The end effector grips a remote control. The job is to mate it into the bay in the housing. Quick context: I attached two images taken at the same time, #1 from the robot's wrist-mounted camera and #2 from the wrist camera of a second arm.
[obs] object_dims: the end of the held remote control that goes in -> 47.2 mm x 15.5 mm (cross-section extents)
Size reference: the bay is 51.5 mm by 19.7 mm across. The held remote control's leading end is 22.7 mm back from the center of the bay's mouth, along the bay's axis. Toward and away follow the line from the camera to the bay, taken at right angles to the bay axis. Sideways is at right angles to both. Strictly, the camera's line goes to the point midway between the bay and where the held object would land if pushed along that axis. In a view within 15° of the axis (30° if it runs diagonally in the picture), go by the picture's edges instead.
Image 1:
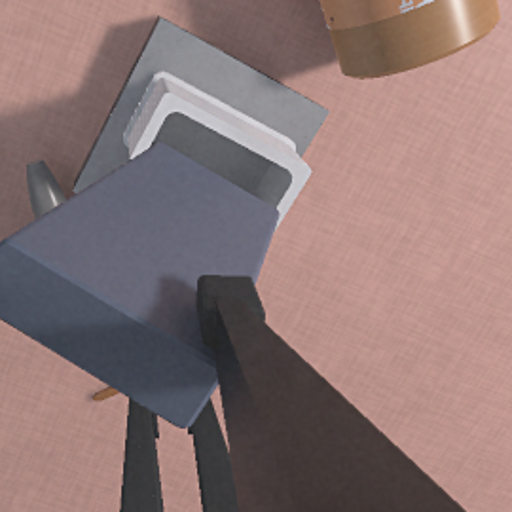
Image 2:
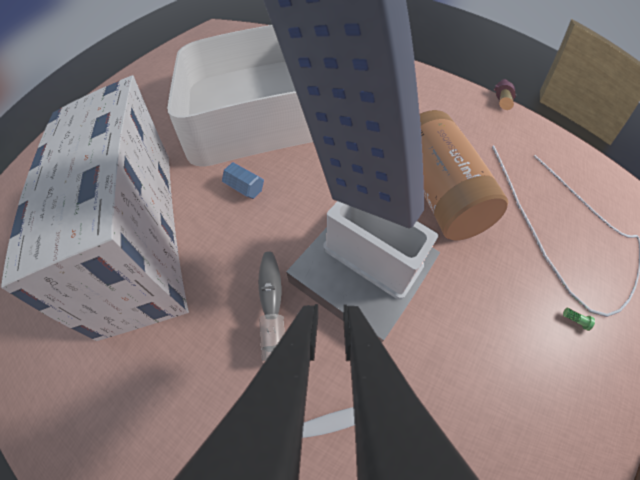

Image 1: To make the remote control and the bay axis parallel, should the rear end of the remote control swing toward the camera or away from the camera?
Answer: away
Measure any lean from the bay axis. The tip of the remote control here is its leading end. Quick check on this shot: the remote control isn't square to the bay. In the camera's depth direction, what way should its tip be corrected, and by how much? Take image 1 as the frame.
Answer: Toward the camera, 10.7°
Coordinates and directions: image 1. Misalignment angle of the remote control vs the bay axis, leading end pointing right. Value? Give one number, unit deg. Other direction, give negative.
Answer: 12.2
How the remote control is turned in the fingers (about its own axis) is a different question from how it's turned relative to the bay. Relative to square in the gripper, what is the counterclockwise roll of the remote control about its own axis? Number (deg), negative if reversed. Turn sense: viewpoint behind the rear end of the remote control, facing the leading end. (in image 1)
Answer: -26.6
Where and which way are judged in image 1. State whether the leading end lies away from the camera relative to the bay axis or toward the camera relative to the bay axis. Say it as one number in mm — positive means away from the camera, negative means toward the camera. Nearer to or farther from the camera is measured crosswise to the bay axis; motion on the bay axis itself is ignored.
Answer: 0.8
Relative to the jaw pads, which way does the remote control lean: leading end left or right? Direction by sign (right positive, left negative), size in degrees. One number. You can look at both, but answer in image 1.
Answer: 14.7
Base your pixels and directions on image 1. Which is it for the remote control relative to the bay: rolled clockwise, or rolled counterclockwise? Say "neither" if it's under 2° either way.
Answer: neither
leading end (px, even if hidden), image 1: x=208, y=195
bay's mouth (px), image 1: x=220, y=166
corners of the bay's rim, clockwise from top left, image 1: x=170, y=107, x=297, y=174, x=268, y=221, x=143, y=157
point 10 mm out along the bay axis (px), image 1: x=224, y=173
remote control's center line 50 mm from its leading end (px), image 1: x=178, y=231
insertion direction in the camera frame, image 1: [0.00, -0.40, 0.91]
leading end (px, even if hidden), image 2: x=376, y=203
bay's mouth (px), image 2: x=383, y=224
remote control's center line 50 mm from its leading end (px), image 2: x=358, y=117
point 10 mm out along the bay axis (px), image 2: x=386, y=213
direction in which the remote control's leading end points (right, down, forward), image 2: [0.24, 0.61, 0.76]
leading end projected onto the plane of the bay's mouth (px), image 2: x=370, y=228
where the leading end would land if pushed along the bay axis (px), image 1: x=201, y=177
